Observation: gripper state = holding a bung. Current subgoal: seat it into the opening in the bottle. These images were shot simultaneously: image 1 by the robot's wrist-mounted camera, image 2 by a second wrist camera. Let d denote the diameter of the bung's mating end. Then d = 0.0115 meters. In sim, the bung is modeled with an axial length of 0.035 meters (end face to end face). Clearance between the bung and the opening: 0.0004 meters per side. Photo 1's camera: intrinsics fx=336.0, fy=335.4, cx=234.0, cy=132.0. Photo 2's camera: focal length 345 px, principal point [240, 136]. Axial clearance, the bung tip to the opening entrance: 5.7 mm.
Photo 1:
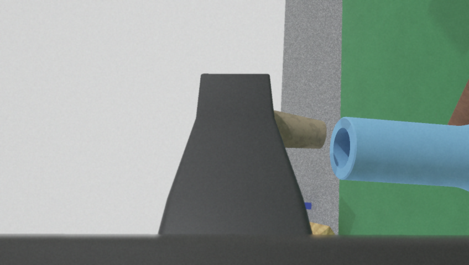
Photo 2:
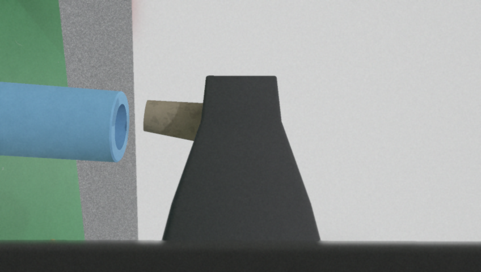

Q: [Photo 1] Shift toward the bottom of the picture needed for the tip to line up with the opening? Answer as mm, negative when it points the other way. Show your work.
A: Tip at [320, 134], opening at [341, 148]
Gap along the axis ≈ 5.7 mm
Pushed straight in, it lands at [338, 136]
Its miss has a component of 11.5 px toward the top of the picture
Scale that way ≈ 3.3 px/mm
Offset = 11.5 / 3.3 = 3.5 mm
Final answer: 3.5
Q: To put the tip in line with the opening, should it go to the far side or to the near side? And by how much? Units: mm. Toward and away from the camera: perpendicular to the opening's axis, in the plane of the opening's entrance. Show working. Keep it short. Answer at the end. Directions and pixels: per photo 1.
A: Photo 1: tip at [320, 134], opening at [341, 148]
Photo 2: tip at [145, 115], opening at [121, 127]
Let g be the gap along the axis, d the offset away from photo 1's camera, and s the offset downward in photo 1
s ≈ -3.5 mm
In photo 1 it looks 6.3 mm out along the axis: 0.92 g + 0.39 d + 0.01 s = 6.3
In photo 2 it looks -3.6 mm across the axis (down is positive): -0.96 d + 0.29 s = -3.6
Solving: g = 5.7 mm, d = 2.7 mm
Final answer: near side, 2.7 mm
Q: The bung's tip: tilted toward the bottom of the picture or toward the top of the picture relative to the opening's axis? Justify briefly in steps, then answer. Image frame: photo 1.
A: Tip at [320, 134]
10 mm back along its center line: [289, 130]
If it were straight, that would be at [288, 132]
The difference has a component of 1.6 px toward the top of the picture
At about 3.31 px/mm, that's 1.6 / 3.31 = 0.5 mm
Its back end leans asin(0.5 / 10) = 3° that way, so its tip points toward the bottom of the picture
Final answer: down
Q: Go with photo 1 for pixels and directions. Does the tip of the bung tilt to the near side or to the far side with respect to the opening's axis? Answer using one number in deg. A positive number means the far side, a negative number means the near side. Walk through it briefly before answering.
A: If it were straight, the bung would be seen about 70° from end-on
It's seen about 67° from end-on
Its back end leans 70 - 67 = 3° to the near side, so its tip points to the far side
Final answer: 3
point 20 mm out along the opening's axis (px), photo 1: [275, 143]
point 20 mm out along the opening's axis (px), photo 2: [197, 132]
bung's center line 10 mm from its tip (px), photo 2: [182, 120]
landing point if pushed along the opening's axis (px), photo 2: [124, 114]
